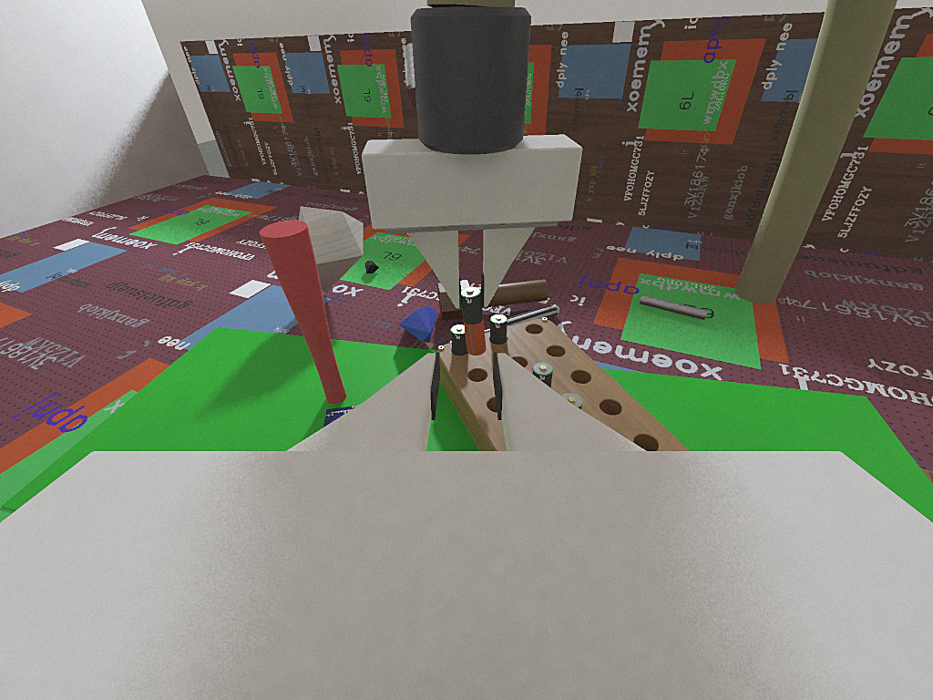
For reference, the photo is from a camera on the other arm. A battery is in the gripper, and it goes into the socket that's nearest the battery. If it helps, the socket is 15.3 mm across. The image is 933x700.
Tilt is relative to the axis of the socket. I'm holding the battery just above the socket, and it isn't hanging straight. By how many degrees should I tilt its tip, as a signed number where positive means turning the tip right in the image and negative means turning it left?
-4°
